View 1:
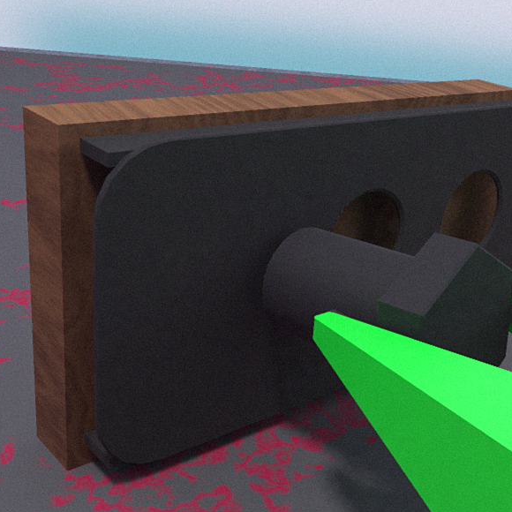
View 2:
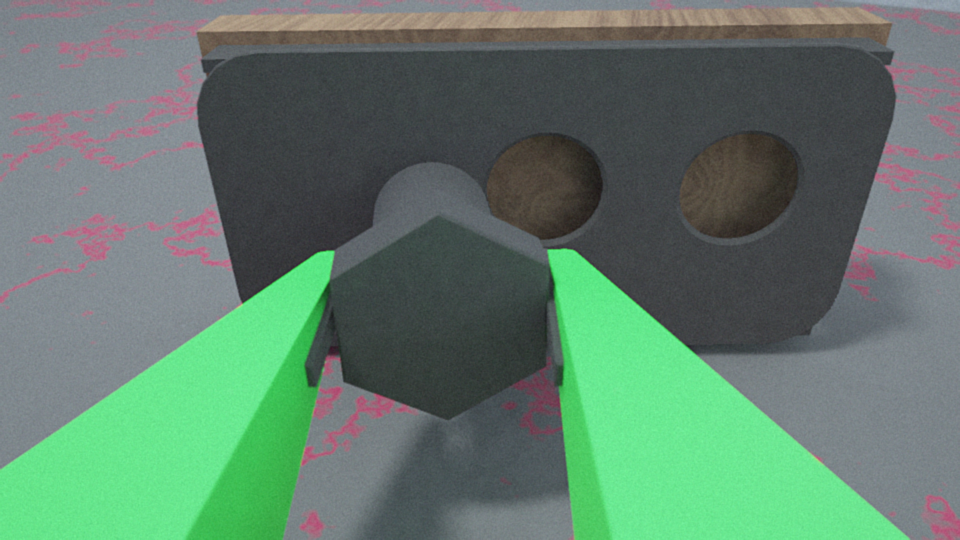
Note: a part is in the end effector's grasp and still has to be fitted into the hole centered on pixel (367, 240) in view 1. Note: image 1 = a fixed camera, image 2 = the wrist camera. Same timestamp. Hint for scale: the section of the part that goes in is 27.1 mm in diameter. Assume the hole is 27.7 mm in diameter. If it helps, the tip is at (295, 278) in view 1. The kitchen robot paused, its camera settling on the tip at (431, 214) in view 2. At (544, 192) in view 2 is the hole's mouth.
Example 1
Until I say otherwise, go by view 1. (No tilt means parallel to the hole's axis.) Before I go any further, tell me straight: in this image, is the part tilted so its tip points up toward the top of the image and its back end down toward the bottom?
No
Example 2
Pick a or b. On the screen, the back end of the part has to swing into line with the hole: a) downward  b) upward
a
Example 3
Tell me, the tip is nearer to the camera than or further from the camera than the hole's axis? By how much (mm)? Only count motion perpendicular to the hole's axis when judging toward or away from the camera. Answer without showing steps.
21 mm nearer
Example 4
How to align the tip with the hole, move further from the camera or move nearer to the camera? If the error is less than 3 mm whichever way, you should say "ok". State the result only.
Further
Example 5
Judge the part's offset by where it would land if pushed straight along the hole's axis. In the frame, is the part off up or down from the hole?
down
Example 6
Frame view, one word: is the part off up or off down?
down
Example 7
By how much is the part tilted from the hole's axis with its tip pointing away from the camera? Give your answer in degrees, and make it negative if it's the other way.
-3
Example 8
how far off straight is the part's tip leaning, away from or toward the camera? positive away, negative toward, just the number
-3°
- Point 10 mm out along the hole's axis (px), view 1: (393, 253)
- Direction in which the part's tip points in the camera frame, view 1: [-0.76, -0.24, 0.61]
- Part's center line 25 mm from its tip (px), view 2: (436, 260)
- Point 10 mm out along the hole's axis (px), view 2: (548, 211)
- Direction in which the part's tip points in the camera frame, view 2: [-0.10, -0.45, 0.89]
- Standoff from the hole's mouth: 3 mm
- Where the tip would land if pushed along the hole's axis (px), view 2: (432, 209)
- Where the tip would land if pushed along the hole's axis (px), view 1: (288, 274)
